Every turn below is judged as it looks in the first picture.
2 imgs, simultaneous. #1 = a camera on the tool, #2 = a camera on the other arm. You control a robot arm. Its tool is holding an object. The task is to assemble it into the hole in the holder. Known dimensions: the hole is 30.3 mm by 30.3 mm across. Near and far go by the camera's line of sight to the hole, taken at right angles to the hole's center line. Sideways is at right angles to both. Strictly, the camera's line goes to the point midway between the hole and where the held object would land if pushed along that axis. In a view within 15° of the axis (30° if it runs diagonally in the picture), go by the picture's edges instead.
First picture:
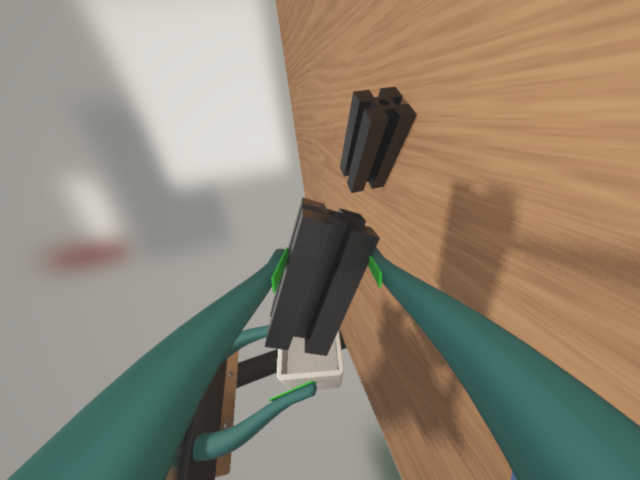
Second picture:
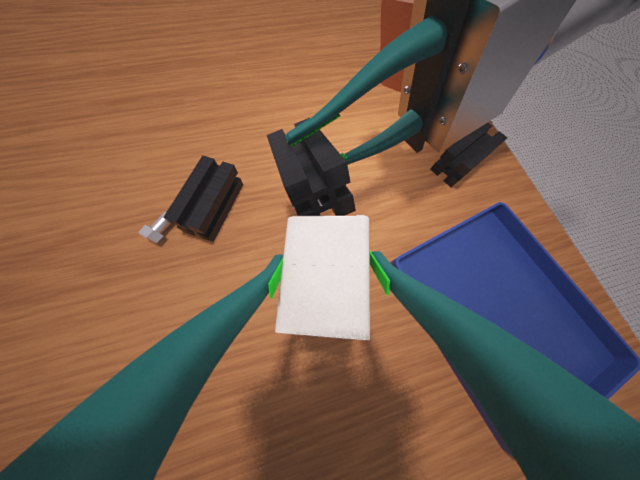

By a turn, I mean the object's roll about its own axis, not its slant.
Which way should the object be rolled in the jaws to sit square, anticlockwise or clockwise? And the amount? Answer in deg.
4.9° clockwise
